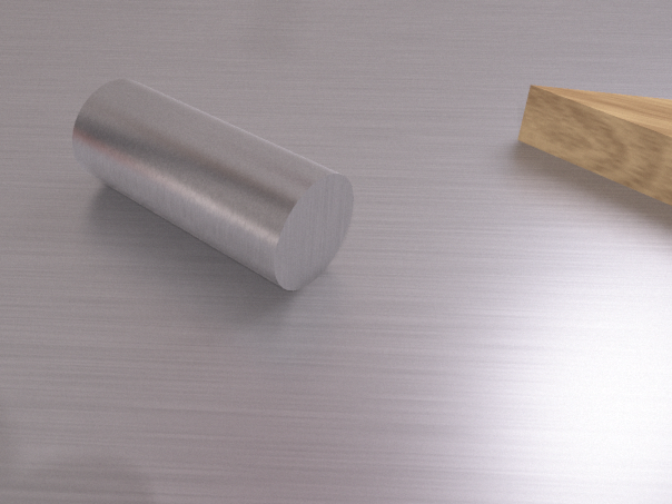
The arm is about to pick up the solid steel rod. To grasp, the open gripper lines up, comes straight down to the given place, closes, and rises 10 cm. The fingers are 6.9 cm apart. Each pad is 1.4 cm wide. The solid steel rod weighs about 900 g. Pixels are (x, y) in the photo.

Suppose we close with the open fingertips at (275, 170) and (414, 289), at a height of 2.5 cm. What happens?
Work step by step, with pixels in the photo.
Way in: a finger hits the solid steel rod at (262, 141).
Answer: A finger hits the solid steel rod on the way in.
